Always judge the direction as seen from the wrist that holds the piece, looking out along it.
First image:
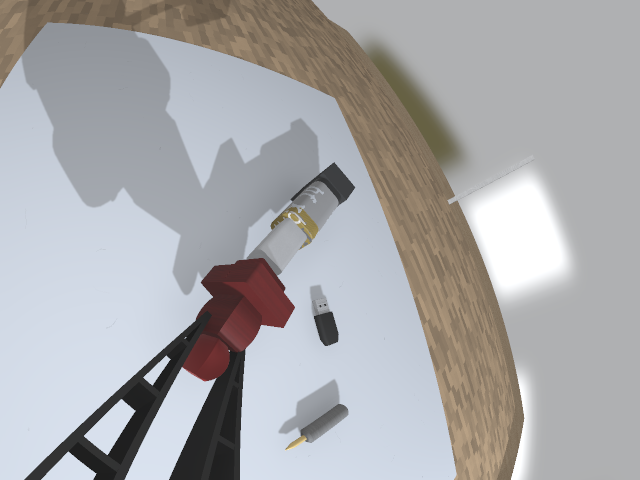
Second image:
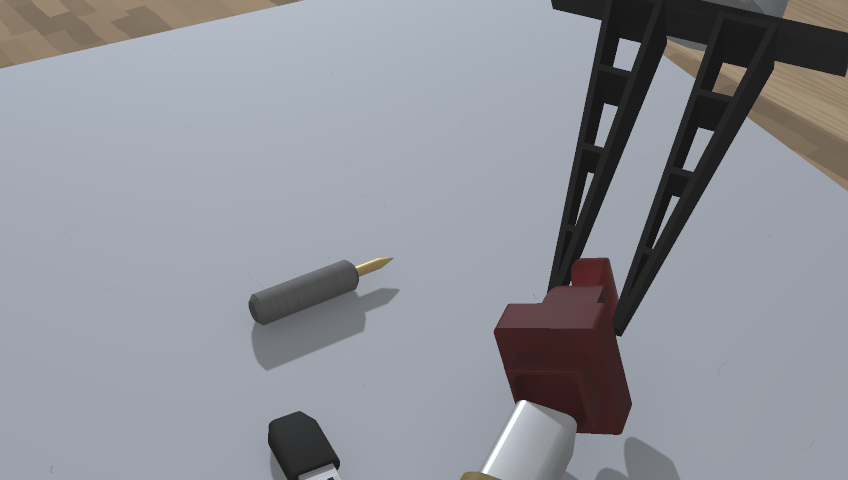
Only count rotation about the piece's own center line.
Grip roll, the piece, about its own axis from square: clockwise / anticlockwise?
Clockwise
